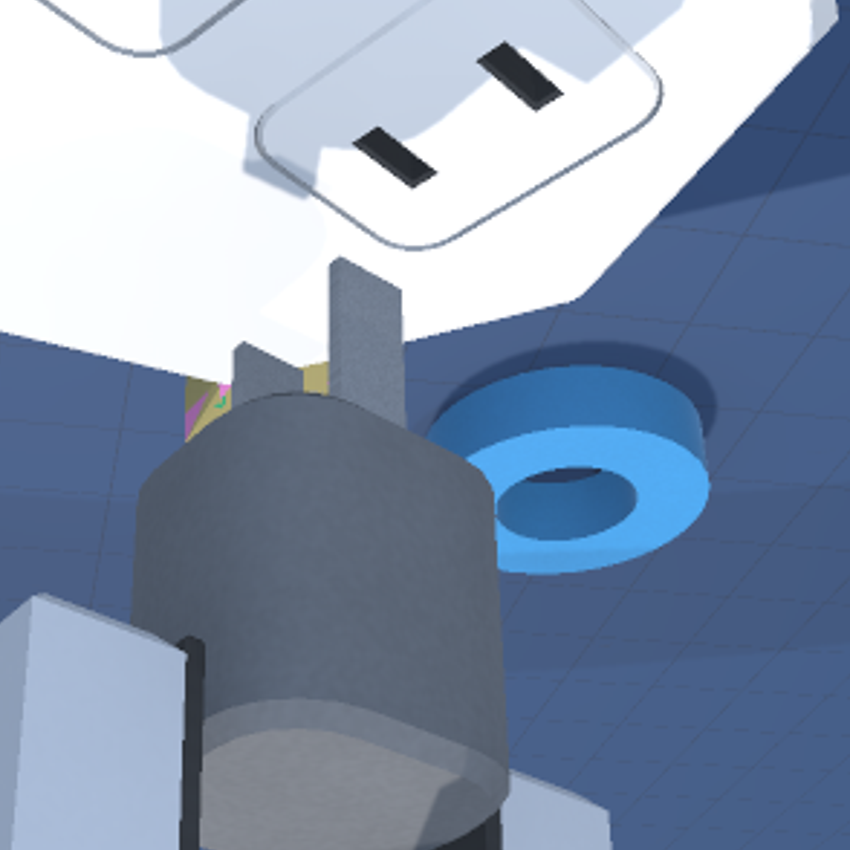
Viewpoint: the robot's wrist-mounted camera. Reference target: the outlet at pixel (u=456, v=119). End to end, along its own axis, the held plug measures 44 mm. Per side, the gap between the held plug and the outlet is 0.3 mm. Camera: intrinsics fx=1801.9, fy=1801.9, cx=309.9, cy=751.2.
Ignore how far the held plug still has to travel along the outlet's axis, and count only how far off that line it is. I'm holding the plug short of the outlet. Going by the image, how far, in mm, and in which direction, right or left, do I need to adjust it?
12.2 mm, right
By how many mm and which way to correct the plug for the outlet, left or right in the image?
12.2 mm right
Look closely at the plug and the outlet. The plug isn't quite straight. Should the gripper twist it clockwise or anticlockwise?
clockwise
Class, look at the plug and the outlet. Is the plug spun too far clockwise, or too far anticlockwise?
anticlockwise
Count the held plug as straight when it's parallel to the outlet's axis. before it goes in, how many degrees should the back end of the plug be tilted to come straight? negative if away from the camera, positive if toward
-4°
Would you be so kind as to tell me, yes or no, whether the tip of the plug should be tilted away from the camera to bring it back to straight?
No
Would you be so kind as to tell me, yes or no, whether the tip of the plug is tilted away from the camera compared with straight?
Yes
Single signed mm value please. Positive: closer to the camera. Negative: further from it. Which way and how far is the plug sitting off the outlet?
-7.9
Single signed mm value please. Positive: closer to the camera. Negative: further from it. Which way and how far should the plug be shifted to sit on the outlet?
7.9
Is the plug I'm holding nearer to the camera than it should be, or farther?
It's farther than it should be.
